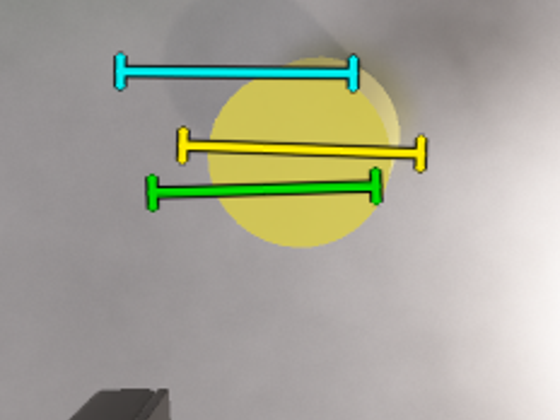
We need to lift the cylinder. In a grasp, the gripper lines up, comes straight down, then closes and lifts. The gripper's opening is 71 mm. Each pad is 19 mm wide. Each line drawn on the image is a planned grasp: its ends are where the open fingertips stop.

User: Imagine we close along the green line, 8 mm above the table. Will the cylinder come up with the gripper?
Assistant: No.
